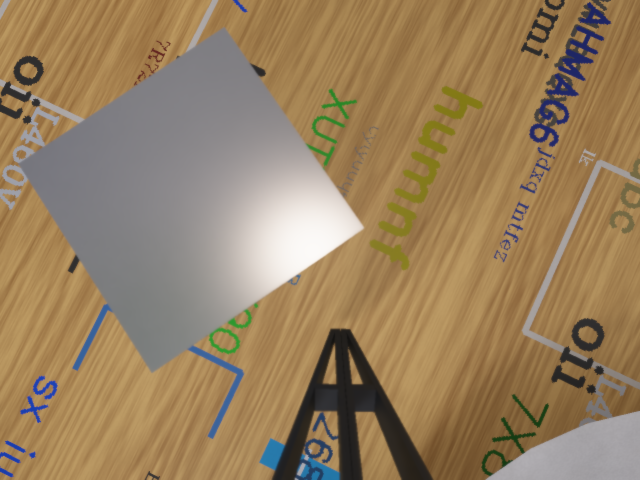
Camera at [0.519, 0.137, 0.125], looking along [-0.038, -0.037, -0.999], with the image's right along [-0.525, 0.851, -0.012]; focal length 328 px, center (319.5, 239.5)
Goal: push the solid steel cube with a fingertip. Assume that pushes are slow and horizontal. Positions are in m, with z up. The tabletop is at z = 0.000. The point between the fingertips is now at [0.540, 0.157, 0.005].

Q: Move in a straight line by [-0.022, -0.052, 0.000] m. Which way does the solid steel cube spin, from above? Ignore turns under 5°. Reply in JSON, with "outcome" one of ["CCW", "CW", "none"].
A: {"outcome": "CCW"}
